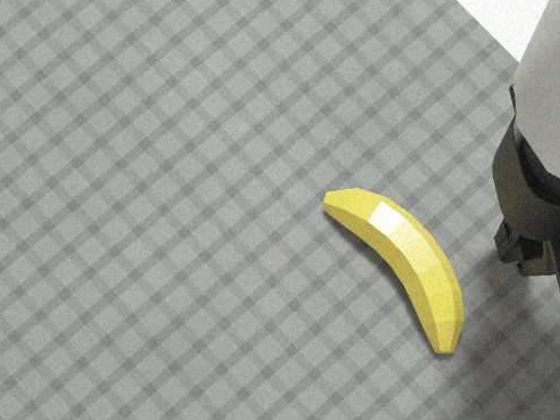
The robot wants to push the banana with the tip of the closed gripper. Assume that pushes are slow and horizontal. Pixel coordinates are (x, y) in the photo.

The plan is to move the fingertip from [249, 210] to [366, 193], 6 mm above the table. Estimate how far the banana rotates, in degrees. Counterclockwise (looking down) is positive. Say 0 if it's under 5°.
-25
